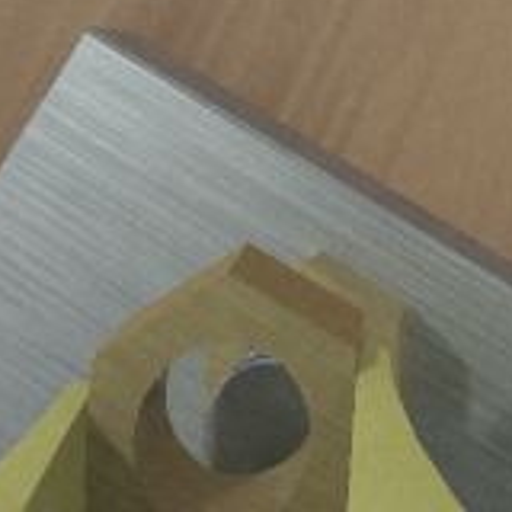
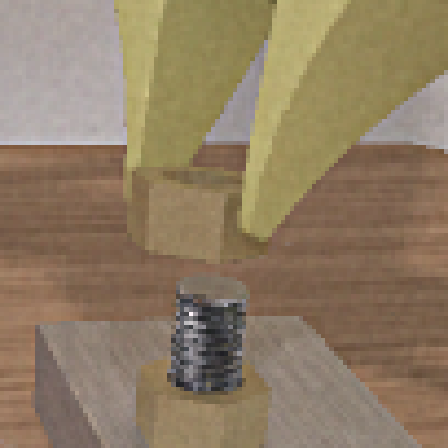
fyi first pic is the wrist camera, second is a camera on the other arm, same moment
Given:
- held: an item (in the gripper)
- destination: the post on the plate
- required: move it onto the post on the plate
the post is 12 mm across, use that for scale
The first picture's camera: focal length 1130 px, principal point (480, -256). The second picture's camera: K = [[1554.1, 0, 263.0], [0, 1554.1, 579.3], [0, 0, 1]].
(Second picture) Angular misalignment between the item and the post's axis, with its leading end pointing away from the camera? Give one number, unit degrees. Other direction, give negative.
-6
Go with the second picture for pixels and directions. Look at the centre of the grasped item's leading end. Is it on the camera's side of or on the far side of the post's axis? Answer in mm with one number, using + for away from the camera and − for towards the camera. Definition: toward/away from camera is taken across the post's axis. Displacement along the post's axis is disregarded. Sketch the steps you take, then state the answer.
The second picture: leading end at (196, 246), post at (213, 286)
The first picture: leading end at (245, 388), post at (268, 433)
Let g be the gap along the axis, d the offset away from the second picture's camera, and s the offset to the right in the second picture
s ≈ -3.1 mm
In the second picture it looks 5.7 mm out along the axis: 0.94 g + 0.34 d = 5.7
In the first picture it looks -3.5 mm across the axis (right is positive): 0.98 d - 0.2 s = -3.5
Solving: g = 7.6 mm, d = -4.2 mm
=> -4.2
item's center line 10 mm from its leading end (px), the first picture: (222, 437)
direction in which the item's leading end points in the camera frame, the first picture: [-0.04, 0.20, 0.98]
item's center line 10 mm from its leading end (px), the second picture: (202, 179)
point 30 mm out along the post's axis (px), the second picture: (230, 92)
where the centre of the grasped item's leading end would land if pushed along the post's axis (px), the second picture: (192, 293)
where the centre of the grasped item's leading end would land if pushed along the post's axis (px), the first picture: (265, 365)
